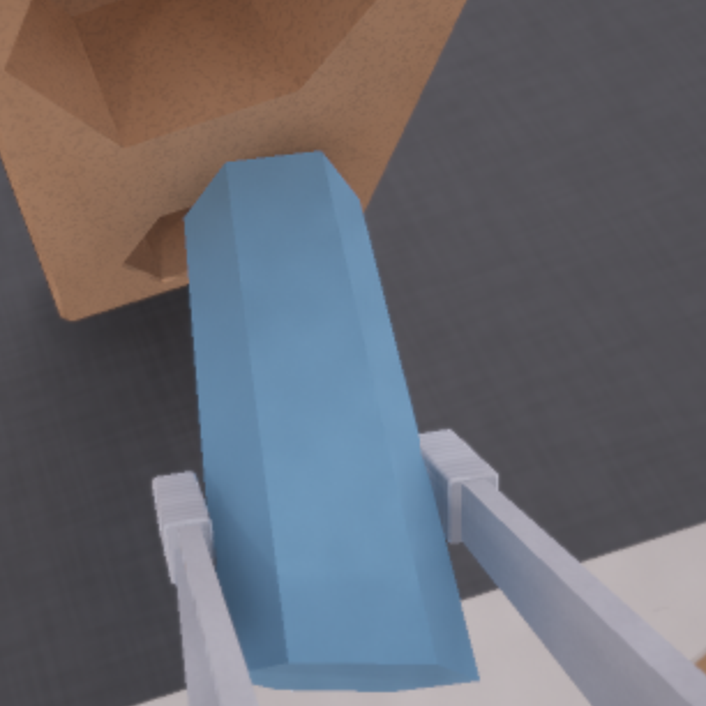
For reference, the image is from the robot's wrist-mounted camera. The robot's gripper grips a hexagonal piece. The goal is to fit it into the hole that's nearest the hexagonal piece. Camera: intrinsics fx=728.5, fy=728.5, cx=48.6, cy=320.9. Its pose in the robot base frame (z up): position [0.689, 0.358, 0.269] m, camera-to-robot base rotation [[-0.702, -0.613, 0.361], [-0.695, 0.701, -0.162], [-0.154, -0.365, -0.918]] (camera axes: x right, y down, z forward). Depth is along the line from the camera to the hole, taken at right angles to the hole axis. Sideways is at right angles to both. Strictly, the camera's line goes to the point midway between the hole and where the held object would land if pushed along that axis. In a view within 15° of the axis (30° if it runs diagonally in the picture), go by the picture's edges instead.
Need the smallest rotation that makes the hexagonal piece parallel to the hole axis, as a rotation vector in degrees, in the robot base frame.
[-5, -10, 16]
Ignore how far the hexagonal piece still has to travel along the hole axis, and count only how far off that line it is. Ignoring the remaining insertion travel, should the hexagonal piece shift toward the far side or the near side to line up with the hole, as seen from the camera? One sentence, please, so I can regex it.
It should shift toward the far side.
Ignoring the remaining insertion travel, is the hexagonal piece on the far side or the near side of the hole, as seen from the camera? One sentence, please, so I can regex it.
It is on the near side.
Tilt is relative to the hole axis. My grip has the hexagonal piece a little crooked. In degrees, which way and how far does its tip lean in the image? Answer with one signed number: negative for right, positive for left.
-13°
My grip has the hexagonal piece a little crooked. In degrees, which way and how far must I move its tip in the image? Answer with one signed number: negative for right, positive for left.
13°
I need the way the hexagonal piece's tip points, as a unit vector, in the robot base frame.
[0.68, -0.70, -0.19]
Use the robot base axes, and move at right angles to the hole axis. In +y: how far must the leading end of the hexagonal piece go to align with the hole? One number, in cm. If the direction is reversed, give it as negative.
1.19
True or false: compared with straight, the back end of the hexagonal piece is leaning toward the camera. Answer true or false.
true
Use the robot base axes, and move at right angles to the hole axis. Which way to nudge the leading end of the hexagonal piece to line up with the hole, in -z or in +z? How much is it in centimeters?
1.88 cm -z
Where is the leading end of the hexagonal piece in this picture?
x=269, y=209
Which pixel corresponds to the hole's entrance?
x=201, y=240
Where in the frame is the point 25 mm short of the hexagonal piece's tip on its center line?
x=283, y=295
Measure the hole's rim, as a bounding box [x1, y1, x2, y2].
[128, 193, 275, 279]
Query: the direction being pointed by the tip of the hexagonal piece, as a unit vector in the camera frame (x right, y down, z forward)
[0.04, -0.84, 0.54]
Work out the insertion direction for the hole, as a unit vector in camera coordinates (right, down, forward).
[-0.27, -0.88, 0.39]
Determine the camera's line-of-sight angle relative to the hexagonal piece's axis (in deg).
50
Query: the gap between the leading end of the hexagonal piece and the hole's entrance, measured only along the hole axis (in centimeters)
0.68
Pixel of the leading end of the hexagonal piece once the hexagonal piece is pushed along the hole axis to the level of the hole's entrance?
x=258, y=185
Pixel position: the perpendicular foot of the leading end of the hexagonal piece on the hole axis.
x=210, y=261
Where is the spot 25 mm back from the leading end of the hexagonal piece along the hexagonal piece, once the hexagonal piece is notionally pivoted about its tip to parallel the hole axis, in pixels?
x=312, y=300
